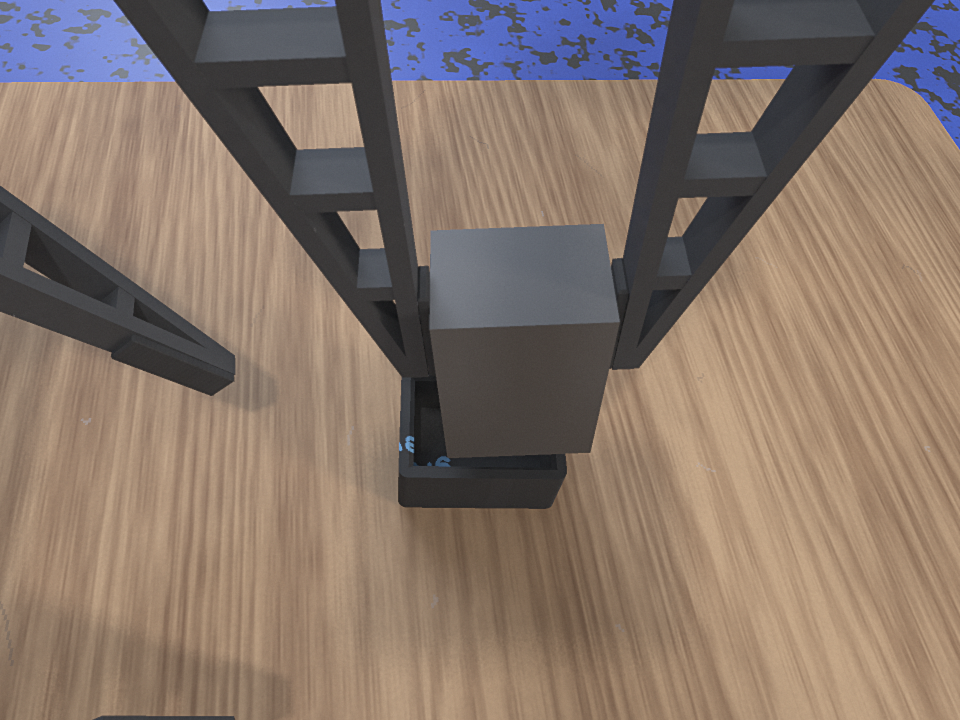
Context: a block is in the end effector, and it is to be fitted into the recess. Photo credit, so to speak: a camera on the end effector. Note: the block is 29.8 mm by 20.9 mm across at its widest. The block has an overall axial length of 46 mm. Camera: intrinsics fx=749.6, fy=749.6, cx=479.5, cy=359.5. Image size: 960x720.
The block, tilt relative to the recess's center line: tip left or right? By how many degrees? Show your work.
Tip at (516, 411)
30 mm back along its center line: (518, 331)
If it were straight, that would be at (539, 331)
The difference has a component of 19.8 px left
At about 5.49 px/mm, that's 19.8 / 5.49 = 3.6 mm
Its tail end leans asin(3.6 / 30) = 7° that way, so its tip points right
Final answer: 7° right
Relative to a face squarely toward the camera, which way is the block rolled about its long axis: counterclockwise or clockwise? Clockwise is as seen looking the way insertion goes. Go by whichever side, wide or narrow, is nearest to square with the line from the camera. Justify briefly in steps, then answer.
Across its tip, its midline runs from (447, 414) to (585, 409)
Square to the camera, that would run from (447, 409) to (585, 414)
So it's rolled about 5° counterclockwise
Final answer: Counterclockwise
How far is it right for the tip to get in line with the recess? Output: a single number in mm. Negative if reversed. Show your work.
Tip at (516, 411), recess at (482, 421)
Gap along the axis ≈ 8.3 mm
Pushed straight in, it lands at (511, 429)
Its miss has a component of 30.1 px right
Scale that way ≈ 4.44 px/mm
Offset = 30.1 / 4.44 = 6.8 mm
Final answer: -6.8
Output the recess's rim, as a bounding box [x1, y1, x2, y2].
[413, 378, 552, 466]
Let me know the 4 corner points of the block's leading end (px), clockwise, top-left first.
(446, 373), (580, 368), (590, 452), (447, 458)
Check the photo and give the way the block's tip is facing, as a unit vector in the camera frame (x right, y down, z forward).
[0.02, 0.55, 0.84]
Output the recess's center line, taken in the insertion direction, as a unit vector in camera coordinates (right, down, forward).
[-0.10, 0.54, 0.83]
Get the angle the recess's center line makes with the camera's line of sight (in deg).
29
